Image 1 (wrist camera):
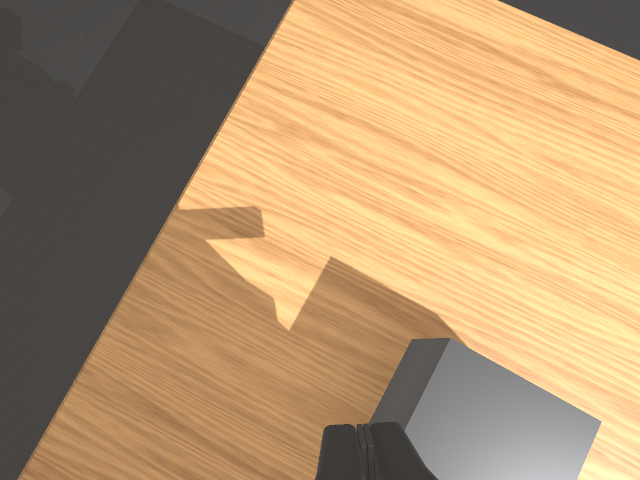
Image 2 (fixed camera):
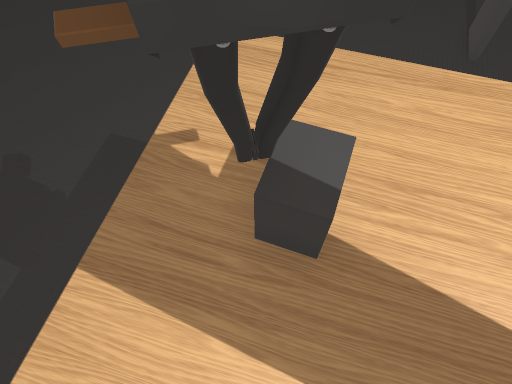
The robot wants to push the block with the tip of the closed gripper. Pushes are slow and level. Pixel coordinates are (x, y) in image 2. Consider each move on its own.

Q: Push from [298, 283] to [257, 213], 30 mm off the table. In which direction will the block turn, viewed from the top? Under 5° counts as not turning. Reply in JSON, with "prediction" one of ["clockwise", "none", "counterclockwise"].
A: {"prediction": "clockwise"}

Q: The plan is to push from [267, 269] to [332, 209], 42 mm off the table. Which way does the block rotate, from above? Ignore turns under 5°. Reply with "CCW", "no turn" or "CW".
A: CCW

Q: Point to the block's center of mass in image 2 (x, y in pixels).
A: [302, 191]

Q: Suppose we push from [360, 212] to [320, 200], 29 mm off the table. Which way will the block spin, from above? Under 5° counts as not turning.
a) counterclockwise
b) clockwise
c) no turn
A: c

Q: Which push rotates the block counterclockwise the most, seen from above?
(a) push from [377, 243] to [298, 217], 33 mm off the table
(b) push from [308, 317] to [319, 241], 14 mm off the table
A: (b)
